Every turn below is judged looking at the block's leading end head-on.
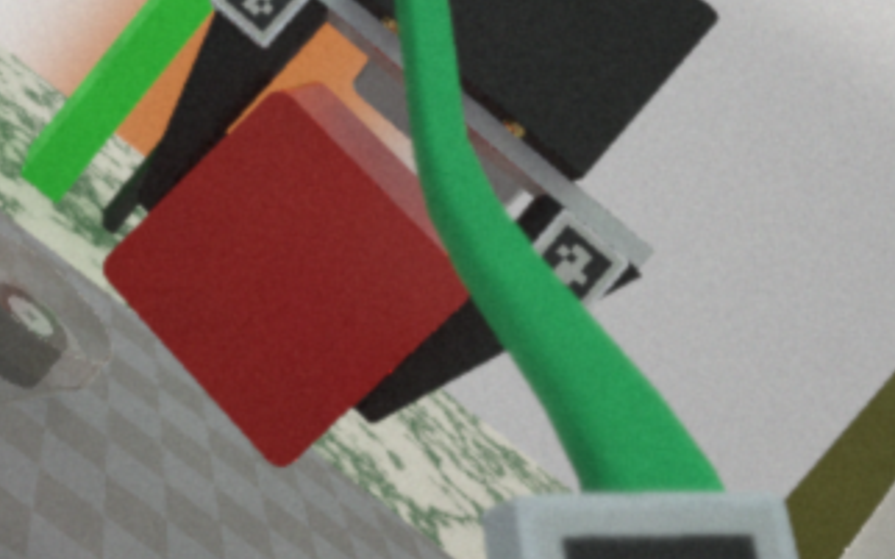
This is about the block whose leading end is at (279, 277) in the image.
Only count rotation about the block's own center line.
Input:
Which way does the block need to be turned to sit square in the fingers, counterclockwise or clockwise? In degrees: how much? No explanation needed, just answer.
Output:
counterclockwise, 5°

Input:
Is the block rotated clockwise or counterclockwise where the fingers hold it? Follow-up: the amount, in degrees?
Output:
clockwise, 5°
